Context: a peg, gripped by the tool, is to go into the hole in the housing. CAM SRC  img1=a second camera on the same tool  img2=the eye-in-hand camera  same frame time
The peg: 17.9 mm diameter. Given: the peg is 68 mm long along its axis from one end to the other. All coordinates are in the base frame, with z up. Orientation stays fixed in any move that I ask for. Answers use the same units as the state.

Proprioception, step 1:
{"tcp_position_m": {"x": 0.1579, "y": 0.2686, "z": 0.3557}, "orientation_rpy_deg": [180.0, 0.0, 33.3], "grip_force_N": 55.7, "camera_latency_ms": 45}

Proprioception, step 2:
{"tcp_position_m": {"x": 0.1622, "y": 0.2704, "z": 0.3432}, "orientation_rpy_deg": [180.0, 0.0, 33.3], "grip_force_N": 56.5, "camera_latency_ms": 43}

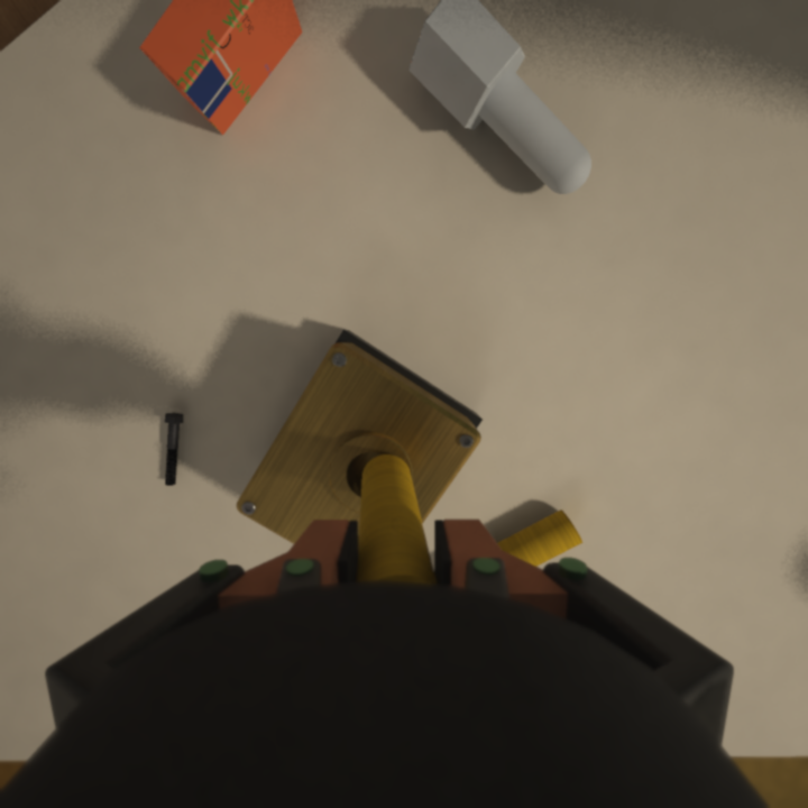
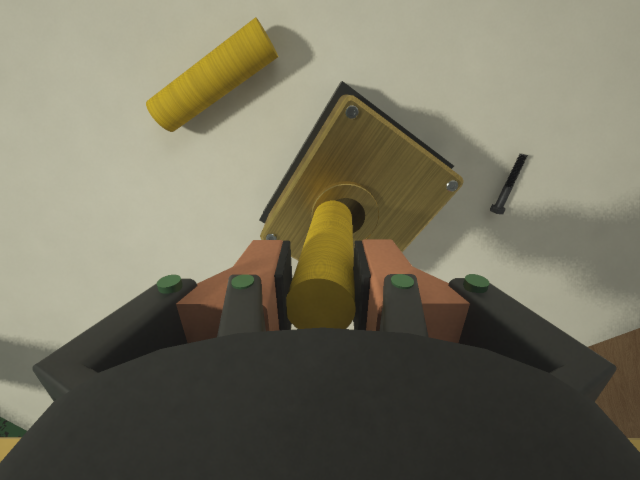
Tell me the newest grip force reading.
56.5 N

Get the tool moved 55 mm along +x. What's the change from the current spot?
{"x": 0.0550, "y": 0.0000, "z": 0.0000}

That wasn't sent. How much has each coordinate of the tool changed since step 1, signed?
{"x": 0.0043, "y": 0.0018, "z": -0.0125}
